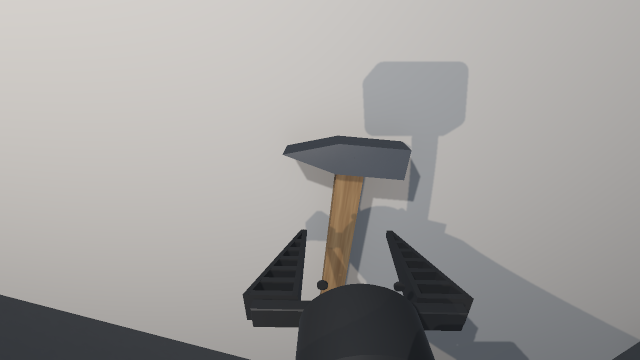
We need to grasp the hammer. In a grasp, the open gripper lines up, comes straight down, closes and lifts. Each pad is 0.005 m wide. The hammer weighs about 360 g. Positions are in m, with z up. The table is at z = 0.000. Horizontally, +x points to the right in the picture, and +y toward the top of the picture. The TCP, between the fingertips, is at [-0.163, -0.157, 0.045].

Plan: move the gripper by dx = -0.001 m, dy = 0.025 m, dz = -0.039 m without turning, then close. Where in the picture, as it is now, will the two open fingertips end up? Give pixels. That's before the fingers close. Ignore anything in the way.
[307, 178] and [377, 179]

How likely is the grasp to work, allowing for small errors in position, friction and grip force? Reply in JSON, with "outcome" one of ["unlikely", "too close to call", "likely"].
{"outcome": "likely"}
